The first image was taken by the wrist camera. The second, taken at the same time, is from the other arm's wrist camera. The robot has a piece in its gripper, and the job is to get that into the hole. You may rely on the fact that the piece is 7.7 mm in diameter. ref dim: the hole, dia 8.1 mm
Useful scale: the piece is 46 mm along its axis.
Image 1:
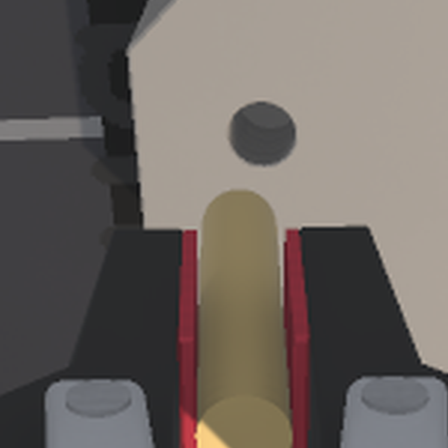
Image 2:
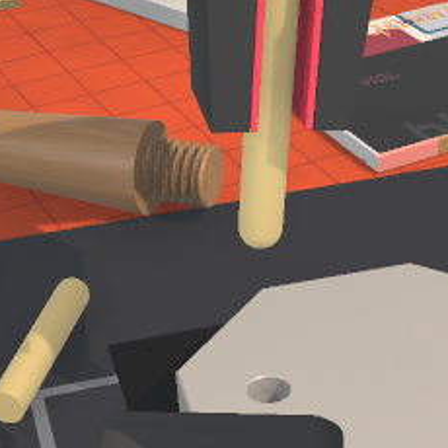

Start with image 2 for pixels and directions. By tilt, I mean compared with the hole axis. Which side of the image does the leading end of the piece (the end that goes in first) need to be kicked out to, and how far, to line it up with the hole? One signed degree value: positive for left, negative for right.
-6°

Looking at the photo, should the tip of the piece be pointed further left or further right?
It should be pointed further right.

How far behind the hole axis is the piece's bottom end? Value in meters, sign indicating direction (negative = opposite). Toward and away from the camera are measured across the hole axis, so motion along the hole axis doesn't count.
0.003

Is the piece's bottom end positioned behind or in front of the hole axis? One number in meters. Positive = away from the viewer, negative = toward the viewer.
0.003

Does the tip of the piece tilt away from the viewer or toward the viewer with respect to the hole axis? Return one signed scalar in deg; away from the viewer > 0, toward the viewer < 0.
-4

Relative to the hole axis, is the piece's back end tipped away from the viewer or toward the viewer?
away
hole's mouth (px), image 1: [261, 134]
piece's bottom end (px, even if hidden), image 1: [238, 212]
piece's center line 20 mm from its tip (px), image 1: [240, 296]
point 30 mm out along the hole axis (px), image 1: [236, 247]
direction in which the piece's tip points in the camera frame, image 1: [0.02, -0.48, 0.88]
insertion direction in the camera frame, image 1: [0.13, -0.52, 0.84]
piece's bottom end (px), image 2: [259, 245]
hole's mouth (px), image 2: [268, 389]
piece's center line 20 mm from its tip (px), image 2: [266, 138]
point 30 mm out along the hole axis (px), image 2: [262, 250]
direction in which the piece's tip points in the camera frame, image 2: [-0.07, 0.82, 0.56]
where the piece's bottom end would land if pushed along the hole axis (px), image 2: [265, 378]
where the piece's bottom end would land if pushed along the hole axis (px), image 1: [262, 107]

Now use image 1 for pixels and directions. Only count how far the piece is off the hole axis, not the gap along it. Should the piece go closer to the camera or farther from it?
Farther
